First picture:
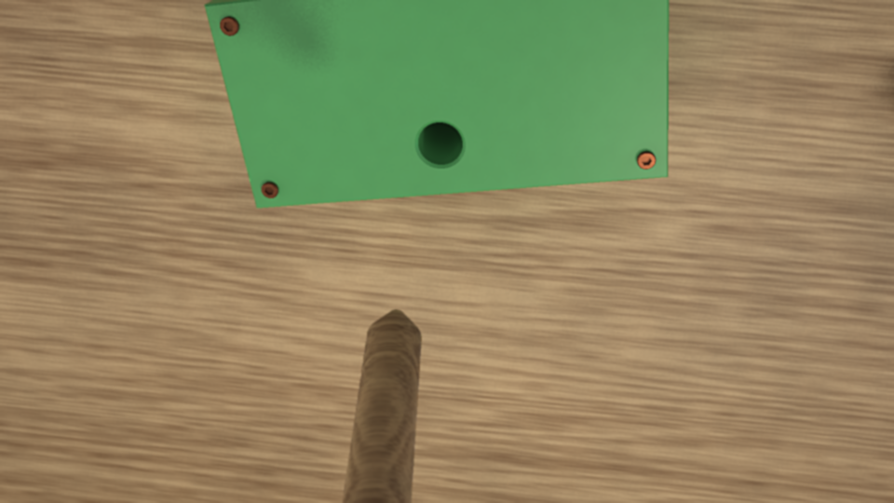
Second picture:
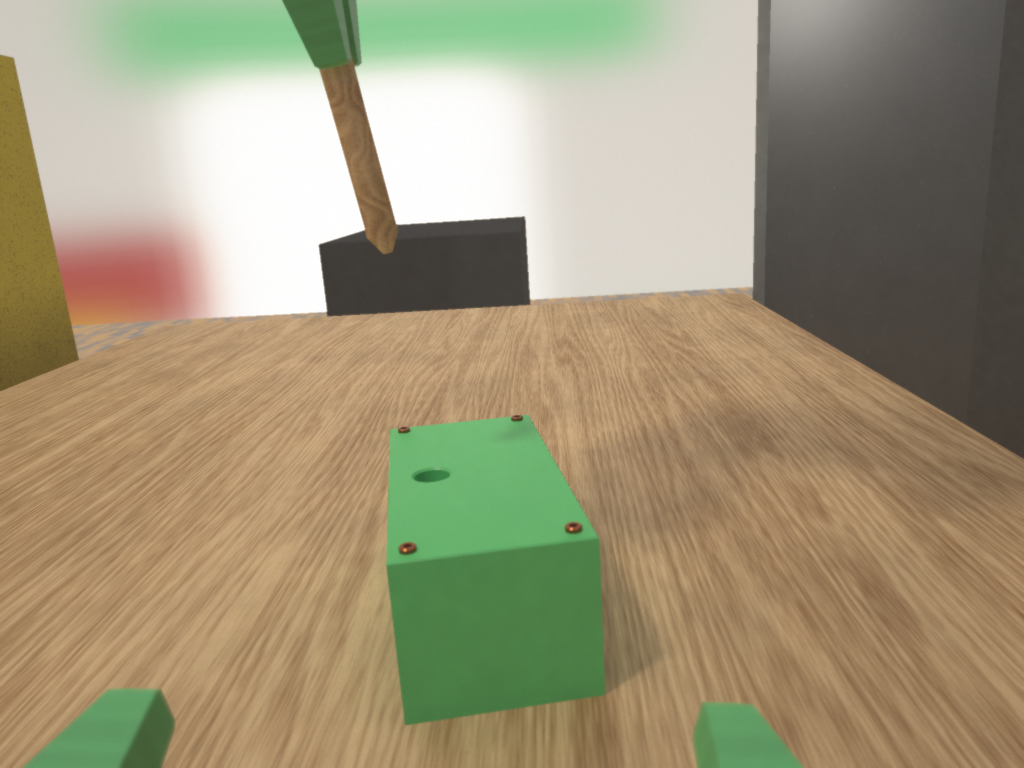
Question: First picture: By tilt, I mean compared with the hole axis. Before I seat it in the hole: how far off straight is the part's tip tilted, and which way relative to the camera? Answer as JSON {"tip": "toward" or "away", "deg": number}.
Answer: {"tip": "toward", "deg": 7}

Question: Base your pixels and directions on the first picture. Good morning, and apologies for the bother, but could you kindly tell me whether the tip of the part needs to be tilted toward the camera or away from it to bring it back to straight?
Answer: Away

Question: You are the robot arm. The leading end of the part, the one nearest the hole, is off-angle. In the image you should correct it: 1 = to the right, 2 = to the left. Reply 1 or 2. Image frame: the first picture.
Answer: 1

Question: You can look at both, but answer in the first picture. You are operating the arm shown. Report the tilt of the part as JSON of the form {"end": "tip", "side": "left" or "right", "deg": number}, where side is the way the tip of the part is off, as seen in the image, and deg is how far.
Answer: {"end": "tip", "side": "left", "deg": 7}

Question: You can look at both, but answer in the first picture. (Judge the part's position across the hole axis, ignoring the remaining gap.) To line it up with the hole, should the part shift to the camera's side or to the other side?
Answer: the camera's side

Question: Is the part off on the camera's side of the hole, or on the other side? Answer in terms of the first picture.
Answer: the other side
